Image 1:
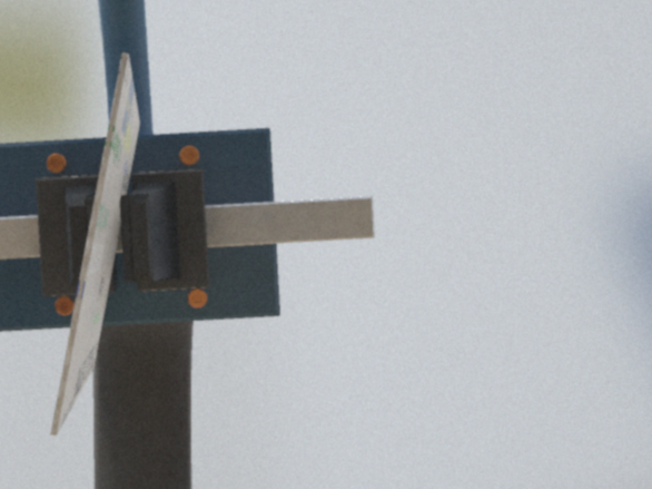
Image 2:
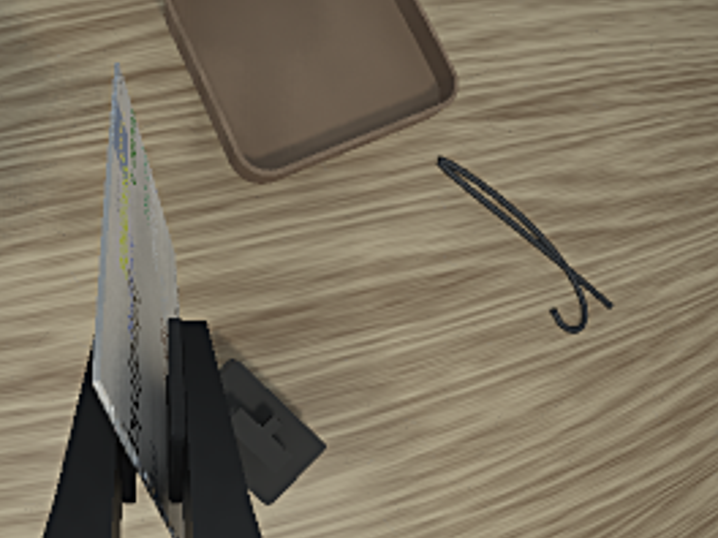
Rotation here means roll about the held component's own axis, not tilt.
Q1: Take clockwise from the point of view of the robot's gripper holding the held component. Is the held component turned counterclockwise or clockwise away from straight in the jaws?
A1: counterclockwise
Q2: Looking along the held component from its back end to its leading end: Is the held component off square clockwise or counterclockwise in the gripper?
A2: counterclockwise
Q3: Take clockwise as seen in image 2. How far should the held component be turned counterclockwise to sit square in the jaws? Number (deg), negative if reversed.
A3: -14
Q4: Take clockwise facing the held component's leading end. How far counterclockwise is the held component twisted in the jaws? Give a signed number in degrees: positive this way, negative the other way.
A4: -14
